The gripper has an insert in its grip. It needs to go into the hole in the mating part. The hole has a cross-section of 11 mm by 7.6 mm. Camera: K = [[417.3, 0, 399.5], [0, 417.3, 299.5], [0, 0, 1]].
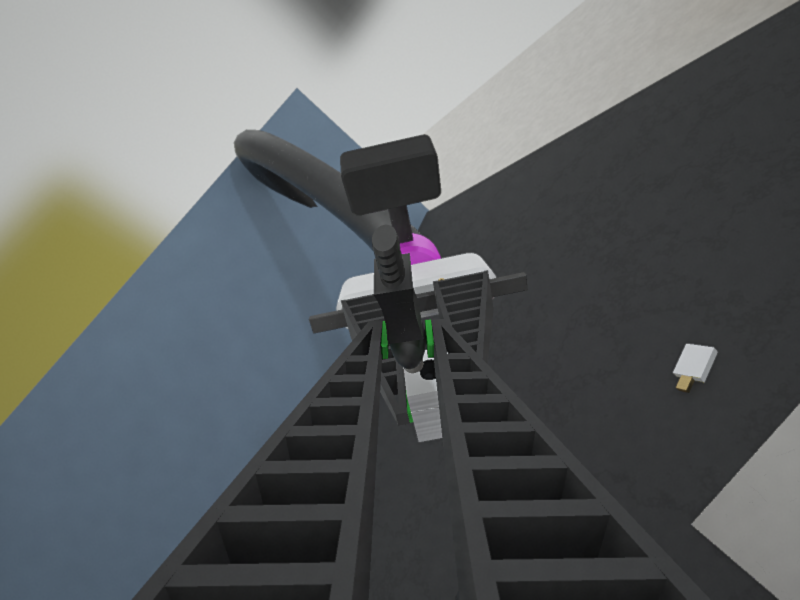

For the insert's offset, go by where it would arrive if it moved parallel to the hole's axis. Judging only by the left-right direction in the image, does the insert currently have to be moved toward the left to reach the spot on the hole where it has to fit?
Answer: No

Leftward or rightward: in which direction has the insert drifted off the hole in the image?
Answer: Leftward

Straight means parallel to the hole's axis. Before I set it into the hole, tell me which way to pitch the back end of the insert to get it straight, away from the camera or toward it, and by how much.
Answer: Away from the camera by 8.9°

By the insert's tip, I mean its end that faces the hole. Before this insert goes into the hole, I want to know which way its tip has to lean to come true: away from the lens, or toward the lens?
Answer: Toward the lens

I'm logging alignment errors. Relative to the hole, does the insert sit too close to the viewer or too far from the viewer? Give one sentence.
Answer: It sits too close to the viewer.
